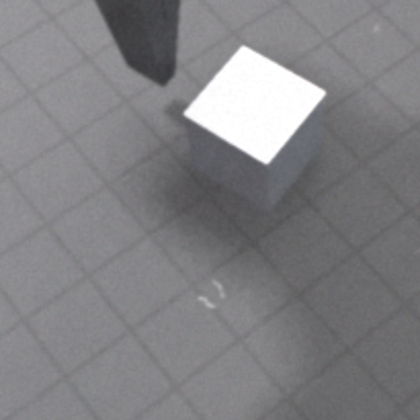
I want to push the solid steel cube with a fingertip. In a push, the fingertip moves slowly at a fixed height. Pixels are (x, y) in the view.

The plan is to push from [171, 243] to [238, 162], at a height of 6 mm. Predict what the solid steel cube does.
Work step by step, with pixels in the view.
In the view, it goes mostly up.
The center of mass is at [256, 130]. Projected to the push's height, it's at [256, 142].
The push's line passes through the center of mass.
Pushing up, through the center of mass, slides it with almost no turn.
Answer: It slides along with almost no turn.
